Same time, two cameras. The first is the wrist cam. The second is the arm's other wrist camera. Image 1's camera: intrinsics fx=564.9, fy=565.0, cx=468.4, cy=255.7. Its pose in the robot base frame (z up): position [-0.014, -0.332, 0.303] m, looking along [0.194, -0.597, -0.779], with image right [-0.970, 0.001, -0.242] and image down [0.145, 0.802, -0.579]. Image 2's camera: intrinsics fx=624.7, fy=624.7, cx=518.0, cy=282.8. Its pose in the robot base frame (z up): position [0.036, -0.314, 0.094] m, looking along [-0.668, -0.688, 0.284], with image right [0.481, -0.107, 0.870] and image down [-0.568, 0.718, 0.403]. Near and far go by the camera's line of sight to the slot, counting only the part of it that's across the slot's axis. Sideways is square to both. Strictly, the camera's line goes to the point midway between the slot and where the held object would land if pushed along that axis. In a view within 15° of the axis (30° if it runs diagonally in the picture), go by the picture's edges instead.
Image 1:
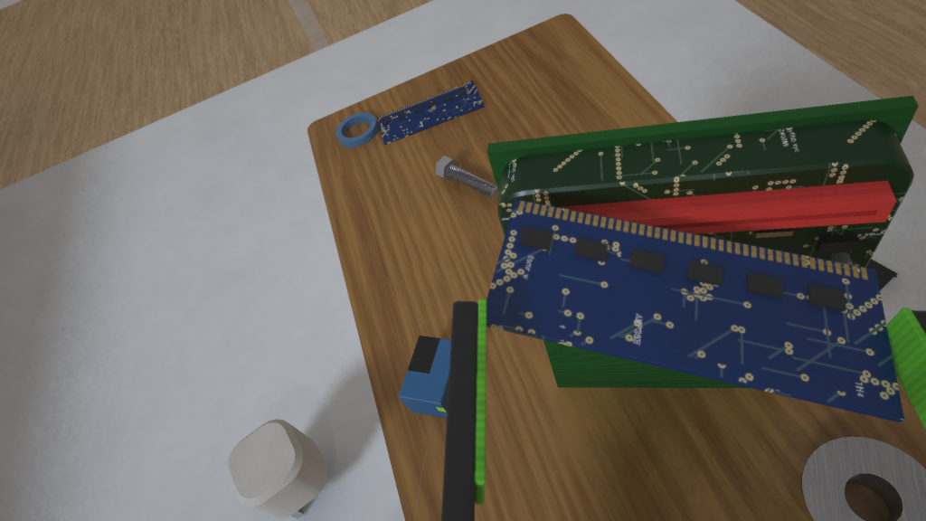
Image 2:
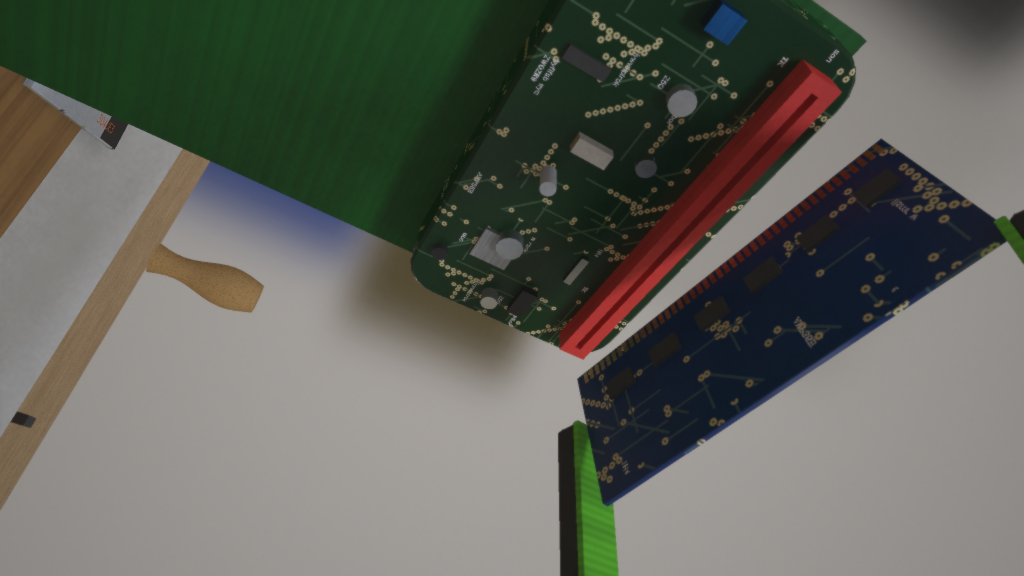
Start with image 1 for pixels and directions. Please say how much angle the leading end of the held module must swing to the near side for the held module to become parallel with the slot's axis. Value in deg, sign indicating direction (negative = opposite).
4
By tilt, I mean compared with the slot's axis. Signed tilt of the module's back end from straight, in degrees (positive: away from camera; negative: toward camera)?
-4°
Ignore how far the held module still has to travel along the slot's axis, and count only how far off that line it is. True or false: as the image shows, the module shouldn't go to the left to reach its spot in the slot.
True
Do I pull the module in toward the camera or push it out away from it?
Push it out away from the camera, 8 mm.
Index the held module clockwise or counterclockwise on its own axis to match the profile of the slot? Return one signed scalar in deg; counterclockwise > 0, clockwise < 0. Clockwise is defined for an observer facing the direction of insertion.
14
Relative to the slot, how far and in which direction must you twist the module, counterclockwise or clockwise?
Twist it 14° counterclockwise.
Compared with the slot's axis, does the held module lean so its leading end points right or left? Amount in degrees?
8° right
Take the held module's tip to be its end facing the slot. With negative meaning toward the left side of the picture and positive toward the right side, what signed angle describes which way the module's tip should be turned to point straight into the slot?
-8°
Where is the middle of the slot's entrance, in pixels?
[689, 225]
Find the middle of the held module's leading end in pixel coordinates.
[686, 234]
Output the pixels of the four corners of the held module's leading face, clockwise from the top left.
[524, 200], [865, 266], [862, 270], [523, 204]
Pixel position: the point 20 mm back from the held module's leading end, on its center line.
[682, 297]
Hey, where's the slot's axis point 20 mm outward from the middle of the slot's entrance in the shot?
[698, 285]
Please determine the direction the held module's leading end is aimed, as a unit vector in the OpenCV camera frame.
[0.26, -0.78, 0.57]
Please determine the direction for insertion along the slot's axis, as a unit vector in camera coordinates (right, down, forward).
[0.10, -0.81, 0.57]
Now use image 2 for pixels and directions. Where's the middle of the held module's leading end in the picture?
[713, 273]
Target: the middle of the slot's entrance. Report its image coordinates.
[675, 243]
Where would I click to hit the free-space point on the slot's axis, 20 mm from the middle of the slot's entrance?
[687, 296]
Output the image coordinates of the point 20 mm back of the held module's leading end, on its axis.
[743, 325]
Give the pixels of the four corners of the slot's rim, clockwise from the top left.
[804, 100], [811, 105], [583, 345], [578, 343]
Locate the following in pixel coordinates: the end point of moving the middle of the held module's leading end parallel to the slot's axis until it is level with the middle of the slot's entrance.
[706, 250]
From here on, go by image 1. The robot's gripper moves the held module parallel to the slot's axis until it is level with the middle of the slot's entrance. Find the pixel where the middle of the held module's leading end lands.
[682, 207]
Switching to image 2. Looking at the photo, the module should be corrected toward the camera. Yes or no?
Yes
